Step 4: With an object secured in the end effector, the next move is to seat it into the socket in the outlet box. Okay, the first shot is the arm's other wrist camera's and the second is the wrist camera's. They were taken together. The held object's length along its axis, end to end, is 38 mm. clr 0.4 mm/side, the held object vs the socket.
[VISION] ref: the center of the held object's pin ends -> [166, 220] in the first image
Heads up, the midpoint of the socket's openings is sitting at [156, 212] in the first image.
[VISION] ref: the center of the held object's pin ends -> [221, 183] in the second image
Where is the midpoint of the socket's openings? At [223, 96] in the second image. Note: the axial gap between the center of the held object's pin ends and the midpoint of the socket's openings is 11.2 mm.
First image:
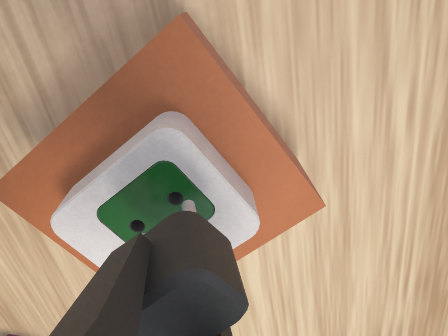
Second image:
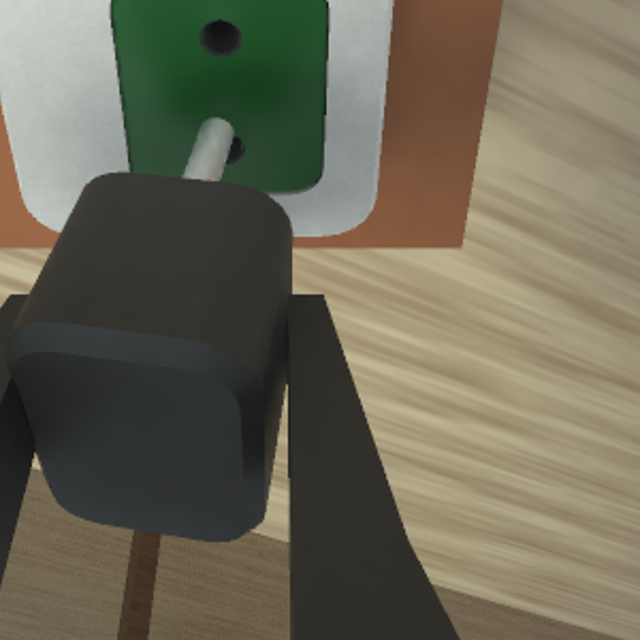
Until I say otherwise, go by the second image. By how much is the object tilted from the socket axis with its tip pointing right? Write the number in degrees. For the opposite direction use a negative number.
+8
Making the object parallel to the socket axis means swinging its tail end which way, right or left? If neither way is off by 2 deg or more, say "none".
Right
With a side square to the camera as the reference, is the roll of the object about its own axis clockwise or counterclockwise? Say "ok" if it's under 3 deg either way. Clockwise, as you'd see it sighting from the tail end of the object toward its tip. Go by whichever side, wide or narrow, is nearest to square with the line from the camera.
Counterclockwise
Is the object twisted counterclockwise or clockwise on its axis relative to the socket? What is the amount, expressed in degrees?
0 deg
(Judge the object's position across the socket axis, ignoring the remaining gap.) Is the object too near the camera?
No
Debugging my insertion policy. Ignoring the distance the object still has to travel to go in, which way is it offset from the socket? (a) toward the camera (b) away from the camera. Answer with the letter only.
b
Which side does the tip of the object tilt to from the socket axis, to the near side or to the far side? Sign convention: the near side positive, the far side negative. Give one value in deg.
+4
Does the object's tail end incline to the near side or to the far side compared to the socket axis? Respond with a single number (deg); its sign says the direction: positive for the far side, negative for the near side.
+4
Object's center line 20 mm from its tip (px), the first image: [169, 267]
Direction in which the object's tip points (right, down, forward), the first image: [-0.17, -0.52, 0.83]
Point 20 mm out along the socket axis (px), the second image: [213, 186]
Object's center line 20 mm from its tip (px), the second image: [185, 302]
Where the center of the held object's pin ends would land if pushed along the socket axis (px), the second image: [226, 134]
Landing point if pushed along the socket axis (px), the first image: [169, 202]
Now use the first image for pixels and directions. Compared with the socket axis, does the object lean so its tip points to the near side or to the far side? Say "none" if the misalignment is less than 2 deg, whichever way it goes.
Near side
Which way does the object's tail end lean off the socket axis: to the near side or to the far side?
Far side
